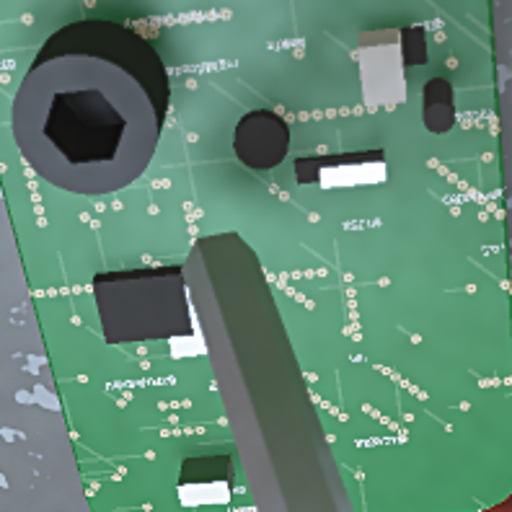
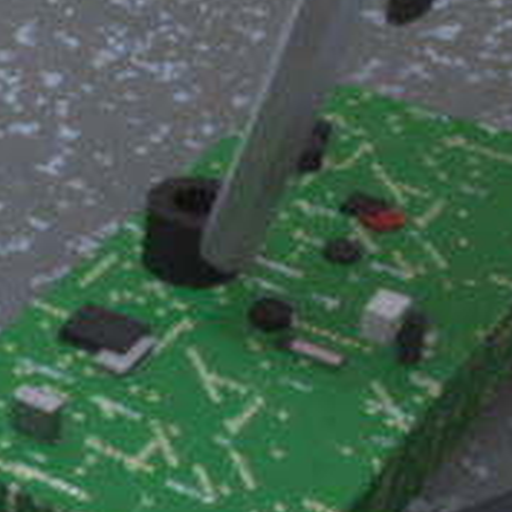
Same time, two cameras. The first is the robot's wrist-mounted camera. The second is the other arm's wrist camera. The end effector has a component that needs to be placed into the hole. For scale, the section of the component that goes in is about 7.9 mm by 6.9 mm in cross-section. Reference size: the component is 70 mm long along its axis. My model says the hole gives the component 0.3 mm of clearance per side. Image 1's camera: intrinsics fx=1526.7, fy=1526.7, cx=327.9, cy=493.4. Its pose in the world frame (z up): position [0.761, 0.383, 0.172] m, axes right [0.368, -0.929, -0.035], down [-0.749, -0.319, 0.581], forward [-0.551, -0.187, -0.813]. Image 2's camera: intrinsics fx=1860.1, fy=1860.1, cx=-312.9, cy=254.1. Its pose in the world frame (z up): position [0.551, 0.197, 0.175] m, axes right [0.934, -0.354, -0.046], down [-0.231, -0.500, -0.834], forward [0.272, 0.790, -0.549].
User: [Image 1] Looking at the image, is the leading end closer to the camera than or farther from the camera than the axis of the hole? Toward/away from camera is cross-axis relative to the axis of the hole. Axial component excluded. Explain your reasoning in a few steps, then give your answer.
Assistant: Image 1: leading end at (218, 259), hole at (84, 127)
Image 2: leading end at (225, 252), hole at (197, 201)
Let g be the gap along the axis, d the offset away from image 1's camera, and s the offset to the right in image 1
s ≈ 16.5 mm
In image 1 it looks 6.3 mm out along the axis: 0.41 g + 0.9 d - 0.12 s = 6.3
In image 2 it looks -6.6 mm out along the axis: 0.86 g - 0.33 d - 0.4 s = -6.6
Solving: g = 3.0 mm, d = 7.8 mm
So: farther
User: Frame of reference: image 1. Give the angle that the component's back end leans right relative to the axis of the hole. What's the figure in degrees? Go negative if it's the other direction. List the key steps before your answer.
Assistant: Leading end at (218, 259)
30 mm back along its center line: (285, 455)
If it were straight, that would be at (185, 418)
The difference has a component of 109.2 px right
At about 11.44 px/mm, that's 109.2 / 11.44 = 9.5 mm
Its back end leans asin(9.5 / 30) = 18° that way, so its leading end points left
So: 18
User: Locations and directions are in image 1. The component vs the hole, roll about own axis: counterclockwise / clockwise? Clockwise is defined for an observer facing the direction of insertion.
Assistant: clockwise
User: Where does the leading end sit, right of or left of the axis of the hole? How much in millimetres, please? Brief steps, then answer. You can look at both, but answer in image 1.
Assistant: Leading end at (218, 259), hole at (84, 127)
Gap along the axis ≈ 3.0 mm
Pushed straight in, it lands at (221, 246)
Its miss has a component of 165.6 px right
Scale that way ≈ 10.02 px/mm
Offset = 165.6 / 10.02 = 16.5 mm
So: right, 16.5 mm
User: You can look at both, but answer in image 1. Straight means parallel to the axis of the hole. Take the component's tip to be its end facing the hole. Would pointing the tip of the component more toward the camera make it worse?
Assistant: Yes
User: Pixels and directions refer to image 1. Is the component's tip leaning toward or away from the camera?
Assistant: It's leaning toward the camera.
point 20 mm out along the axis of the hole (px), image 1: (46, 214)
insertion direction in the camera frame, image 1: [0.04, -0.58, 0.81]
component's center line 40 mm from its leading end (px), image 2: (312, 45)
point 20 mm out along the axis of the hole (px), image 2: (212, 80)
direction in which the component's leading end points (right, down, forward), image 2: [-0.03, 0.62, 0.78]
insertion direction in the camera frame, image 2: [0.05, 0.83, 0.55]
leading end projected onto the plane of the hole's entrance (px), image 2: (223, 271)
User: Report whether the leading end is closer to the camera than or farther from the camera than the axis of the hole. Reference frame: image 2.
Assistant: closer
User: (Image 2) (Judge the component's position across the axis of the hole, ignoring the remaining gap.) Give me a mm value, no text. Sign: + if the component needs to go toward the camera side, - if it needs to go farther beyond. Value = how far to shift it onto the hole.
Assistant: -17.6
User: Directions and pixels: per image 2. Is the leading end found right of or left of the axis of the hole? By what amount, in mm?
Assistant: right, 4.7 mm
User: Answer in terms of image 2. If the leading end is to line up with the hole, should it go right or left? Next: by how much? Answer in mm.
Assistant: left, 4.7 mm
